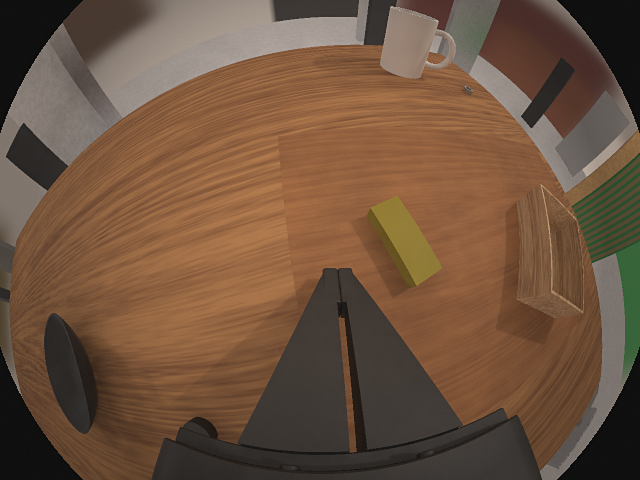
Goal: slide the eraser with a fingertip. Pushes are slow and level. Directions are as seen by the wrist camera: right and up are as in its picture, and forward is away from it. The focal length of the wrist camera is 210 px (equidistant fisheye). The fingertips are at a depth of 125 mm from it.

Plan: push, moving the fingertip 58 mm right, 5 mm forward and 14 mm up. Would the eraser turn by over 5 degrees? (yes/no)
yes

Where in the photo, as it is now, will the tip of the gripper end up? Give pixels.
(421, 252)

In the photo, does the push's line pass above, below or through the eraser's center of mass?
Below it

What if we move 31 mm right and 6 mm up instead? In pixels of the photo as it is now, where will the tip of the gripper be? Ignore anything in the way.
(385, 265)

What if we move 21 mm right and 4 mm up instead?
(371, 269)

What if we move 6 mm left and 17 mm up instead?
(327, 248)
